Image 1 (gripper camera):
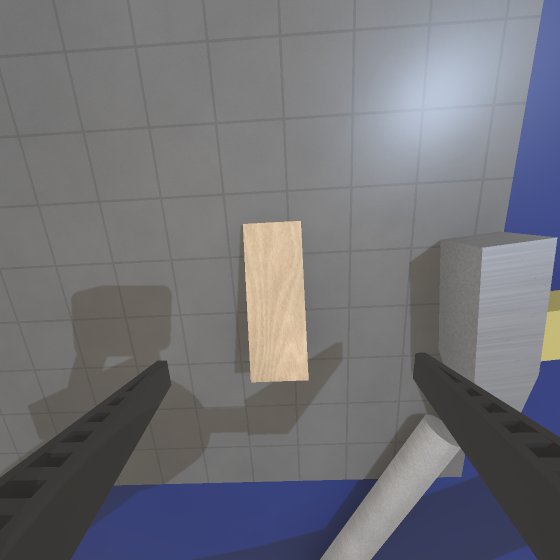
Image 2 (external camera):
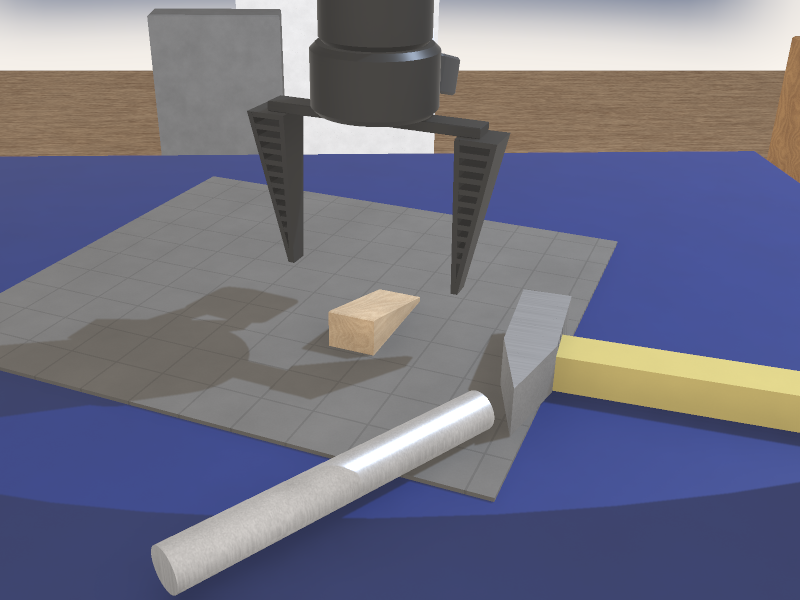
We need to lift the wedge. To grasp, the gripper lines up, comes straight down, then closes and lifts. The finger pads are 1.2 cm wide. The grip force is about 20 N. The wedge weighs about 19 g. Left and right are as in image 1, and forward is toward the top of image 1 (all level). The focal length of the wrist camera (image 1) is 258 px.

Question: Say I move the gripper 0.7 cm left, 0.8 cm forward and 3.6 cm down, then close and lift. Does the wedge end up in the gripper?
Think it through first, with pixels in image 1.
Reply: Open fingertips: (183, 319) and (371, 313)
Their height above the table: 0.8 cm
Way in: clear.
The fingers overlap it by 1.0 cm from their tips.
Width at the pads: 2.9 cm
Once gripped, the pads press on it head-on.
Weight: about 19 g
Center of mass: (277, 316), 0.0 cm horizontally from the middle of where it's gripped
The pads can hold that.
Answer: Yes.

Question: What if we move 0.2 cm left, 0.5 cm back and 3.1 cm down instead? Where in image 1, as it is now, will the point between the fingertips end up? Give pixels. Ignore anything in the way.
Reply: (284, 343)

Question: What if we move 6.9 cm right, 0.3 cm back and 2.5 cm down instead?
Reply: (424, 346)

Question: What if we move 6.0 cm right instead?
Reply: (435, 370)
